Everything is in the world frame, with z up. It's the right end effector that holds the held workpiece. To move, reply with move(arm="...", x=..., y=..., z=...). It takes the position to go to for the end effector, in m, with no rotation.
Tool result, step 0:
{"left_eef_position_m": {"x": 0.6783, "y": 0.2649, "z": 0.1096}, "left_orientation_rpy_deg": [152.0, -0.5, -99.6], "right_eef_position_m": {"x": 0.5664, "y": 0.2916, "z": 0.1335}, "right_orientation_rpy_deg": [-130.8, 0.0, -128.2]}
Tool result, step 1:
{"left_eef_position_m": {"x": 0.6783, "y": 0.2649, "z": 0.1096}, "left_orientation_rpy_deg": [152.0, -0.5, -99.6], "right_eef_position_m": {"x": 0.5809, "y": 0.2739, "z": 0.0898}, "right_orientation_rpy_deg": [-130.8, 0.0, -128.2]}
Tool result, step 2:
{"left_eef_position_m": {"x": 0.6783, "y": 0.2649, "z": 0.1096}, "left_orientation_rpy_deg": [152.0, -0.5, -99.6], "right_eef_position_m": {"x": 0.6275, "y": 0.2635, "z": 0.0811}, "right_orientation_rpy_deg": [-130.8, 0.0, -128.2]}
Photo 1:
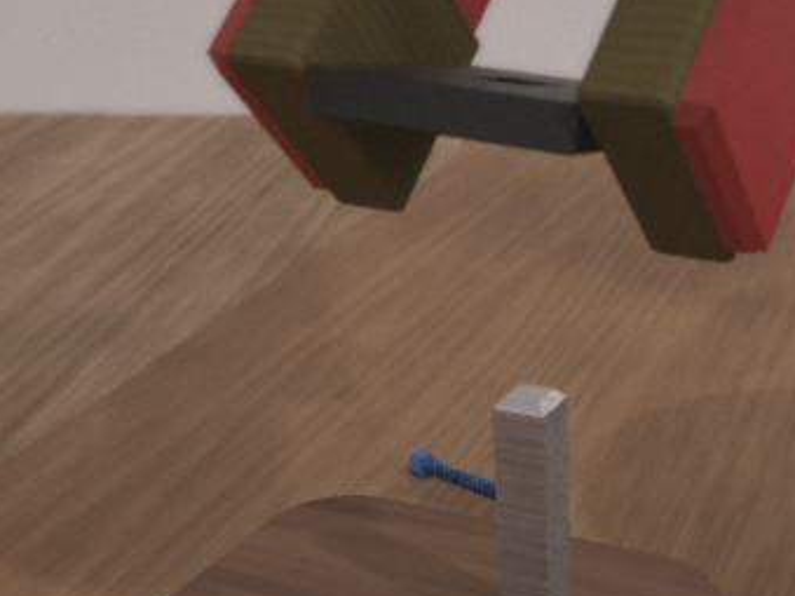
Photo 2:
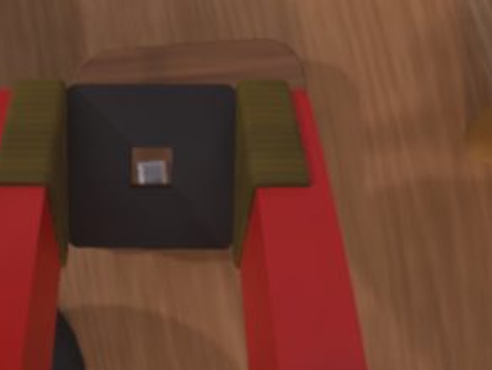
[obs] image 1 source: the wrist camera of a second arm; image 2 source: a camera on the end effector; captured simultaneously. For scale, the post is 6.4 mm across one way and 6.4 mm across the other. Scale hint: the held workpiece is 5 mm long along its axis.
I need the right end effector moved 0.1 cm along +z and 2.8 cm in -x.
move(arm="right", x=0.5995, y=0.2635, z=0.0821)

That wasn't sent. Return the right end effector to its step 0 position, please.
move(arm="right", x=0.5664, y=0.2916, z=0.1335)
